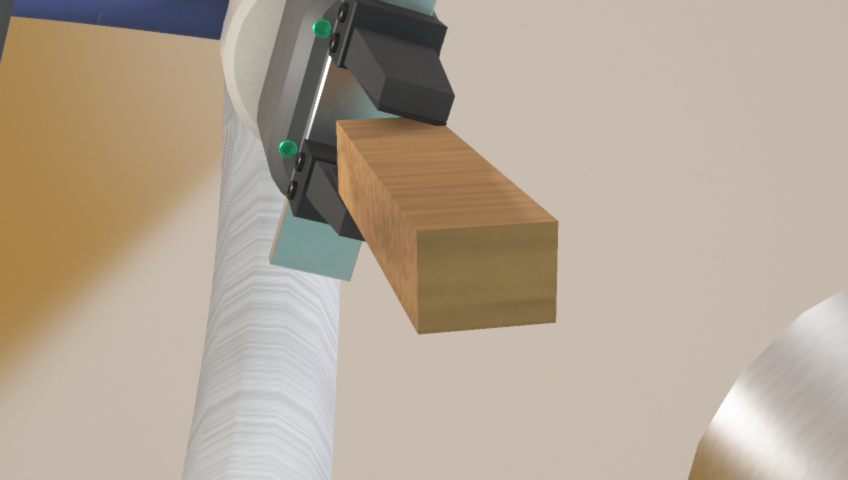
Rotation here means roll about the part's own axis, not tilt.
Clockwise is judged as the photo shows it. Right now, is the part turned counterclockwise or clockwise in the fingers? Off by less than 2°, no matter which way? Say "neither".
Counterclockwise
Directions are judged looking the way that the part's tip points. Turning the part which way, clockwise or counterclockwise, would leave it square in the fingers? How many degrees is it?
Counterclockwise, 17°
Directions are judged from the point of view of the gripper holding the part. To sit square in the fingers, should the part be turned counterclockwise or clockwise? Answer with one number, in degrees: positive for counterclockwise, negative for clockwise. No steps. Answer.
17
